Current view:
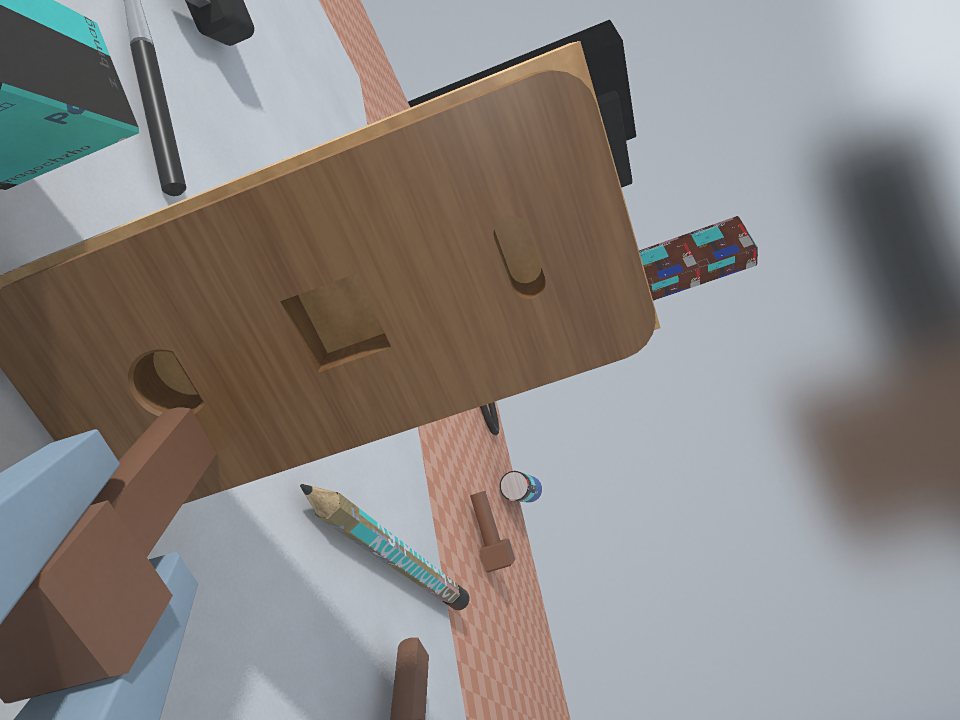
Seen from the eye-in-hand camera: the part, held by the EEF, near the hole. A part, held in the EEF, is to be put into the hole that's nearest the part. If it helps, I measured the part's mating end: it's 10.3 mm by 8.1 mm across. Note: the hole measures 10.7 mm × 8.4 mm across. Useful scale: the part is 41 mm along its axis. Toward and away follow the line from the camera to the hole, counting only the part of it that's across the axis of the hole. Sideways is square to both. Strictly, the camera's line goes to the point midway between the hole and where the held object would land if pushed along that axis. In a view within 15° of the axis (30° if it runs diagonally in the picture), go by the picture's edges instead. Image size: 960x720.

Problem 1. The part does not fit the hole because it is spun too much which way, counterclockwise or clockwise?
clockwise
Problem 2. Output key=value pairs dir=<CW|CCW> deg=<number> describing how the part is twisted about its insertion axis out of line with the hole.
dir=CW deg=2
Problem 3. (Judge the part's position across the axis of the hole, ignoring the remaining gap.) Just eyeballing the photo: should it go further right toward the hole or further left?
It should go further left.
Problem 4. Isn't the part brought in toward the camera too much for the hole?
No
